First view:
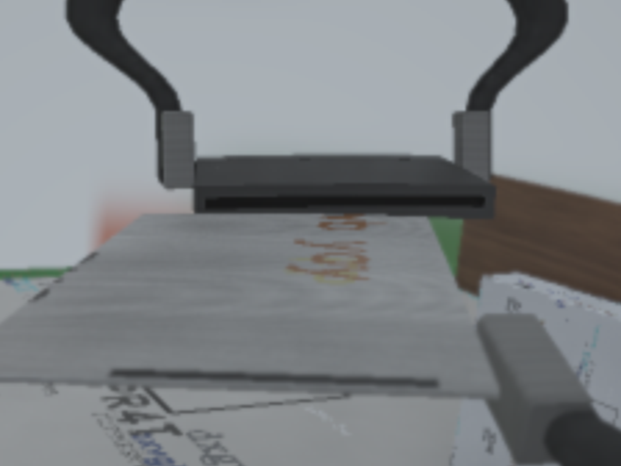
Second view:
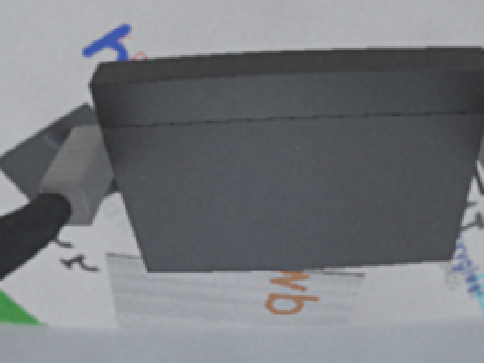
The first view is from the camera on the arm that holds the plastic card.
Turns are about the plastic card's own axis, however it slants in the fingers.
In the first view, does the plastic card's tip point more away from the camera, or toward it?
away
